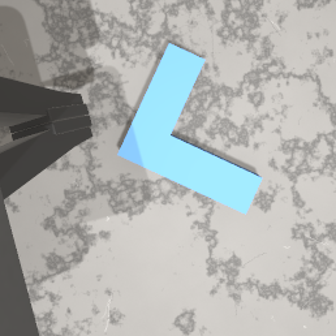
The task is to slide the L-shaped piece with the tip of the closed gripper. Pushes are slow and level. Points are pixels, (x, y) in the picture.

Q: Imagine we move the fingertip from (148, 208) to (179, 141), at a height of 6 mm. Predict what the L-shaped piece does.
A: It slides along with almost no turn.
